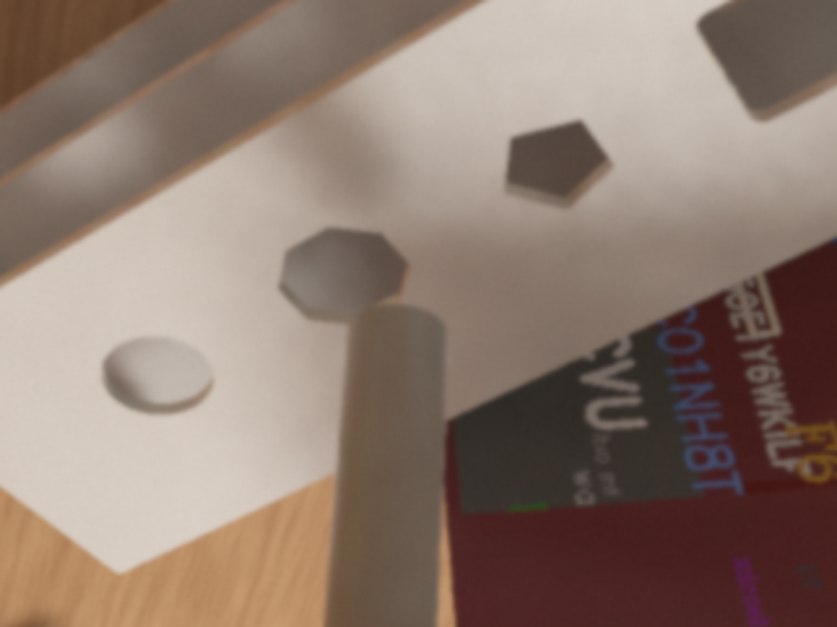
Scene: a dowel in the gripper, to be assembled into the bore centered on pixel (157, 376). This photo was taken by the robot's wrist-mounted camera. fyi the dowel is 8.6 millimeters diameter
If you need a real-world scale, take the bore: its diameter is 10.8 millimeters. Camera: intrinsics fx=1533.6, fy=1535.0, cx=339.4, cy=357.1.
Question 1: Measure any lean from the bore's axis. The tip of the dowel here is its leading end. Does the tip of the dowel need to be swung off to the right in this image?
No.

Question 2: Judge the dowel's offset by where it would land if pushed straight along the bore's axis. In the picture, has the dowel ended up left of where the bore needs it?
No

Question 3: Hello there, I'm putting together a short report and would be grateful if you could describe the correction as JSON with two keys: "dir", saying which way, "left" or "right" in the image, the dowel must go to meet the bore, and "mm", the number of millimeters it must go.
{"dir": "left", "mm": 21.4}

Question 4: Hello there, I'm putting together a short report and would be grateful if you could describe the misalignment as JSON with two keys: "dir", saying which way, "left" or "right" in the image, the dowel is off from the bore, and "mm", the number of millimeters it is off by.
{"dir": "right", "mm": 21.4}

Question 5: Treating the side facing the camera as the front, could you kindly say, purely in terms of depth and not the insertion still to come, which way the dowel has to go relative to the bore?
Toward the back

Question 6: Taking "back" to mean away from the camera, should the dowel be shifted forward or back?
back

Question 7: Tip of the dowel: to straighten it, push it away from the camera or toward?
Away

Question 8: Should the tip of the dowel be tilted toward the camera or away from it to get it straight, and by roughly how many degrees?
Away from the camera, 11°
